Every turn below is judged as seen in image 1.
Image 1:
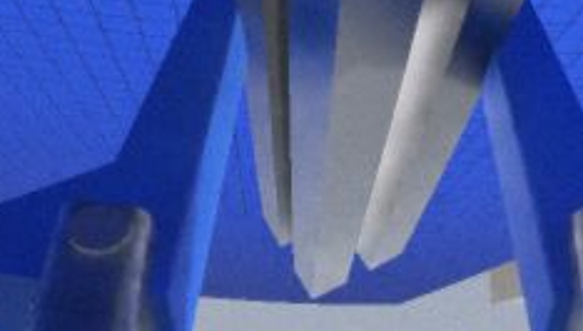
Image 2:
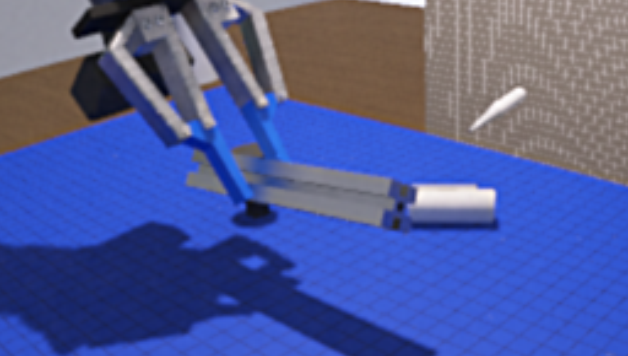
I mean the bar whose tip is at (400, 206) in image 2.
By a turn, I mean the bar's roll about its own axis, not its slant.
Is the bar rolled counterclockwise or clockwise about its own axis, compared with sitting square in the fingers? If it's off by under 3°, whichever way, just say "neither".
counterclockwise
